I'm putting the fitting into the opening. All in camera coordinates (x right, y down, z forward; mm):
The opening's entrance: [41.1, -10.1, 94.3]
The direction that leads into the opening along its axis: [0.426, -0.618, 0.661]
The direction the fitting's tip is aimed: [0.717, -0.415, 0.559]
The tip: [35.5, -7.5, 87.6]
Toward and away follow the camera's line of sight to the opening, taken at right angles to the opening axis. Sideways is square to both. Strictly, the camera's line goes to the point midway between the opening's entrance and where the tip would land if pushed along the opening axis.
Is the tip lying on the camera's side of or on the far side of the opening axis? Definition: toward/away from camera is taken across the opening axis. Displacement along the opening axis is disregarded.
Camera's side
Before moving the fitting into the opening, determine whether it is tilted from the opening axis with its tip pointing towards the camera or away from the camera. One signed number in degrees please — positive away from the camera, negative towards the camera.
6
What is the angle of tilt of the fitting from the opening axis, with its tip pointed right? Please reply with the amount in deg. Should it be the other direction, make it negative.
20
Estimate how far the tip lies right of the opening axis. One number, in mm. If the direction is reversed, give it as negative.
-2
